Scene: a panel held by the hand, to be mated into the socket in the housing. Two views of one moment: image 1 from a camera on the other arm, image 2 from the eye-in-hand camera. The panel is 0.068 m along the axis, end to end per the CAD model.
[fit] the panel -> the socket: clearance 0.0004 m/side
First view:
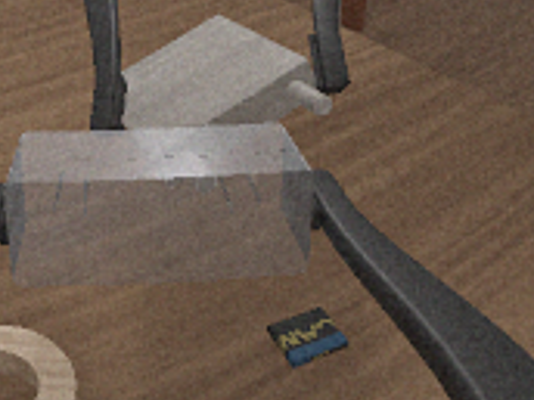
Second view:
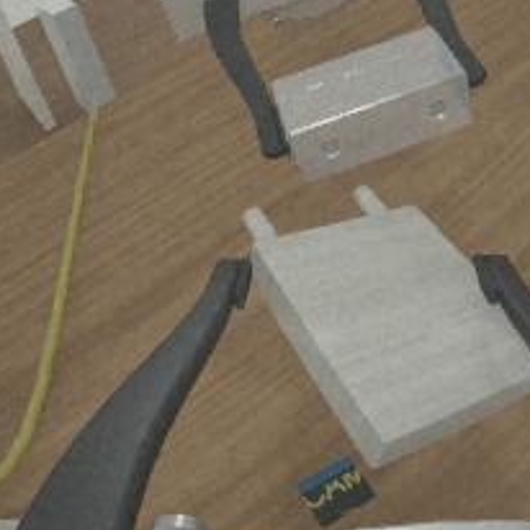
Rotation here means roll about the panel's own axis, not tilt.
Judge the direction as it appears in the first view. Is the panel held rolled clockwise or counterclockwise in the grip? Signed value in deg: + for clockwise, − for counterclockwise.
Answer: -10
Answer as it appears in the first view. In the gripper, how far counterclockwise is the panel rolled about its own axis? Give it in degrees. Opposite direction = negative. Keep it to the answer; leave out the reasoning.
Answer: +10
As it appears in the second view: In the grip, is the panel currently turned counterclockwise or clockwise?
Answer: clockwise
